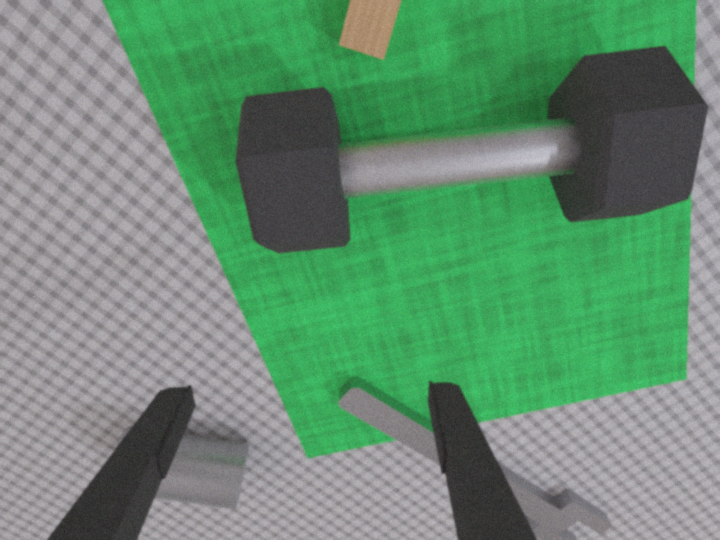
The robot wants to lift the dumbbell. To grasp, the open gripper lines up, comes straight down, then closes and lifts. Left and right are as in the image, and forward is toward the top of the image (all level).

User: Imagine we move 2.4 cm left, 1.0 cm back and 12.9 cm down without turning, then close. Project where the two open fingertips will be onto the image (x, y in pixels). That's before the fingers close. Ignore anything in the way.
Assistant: [229, 216] and [333, 214]

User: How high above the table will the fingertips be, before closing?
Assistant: 4.2 cm

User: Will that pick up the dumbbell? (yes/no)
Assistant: no

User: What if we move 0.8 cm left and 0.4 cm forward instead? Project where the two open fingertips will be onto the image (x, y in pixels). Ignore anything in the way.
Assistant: [147, 380] and [385, 376]

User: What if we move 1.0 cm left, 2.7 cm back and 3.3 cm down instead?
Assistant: [208, 392] and [372, 389]
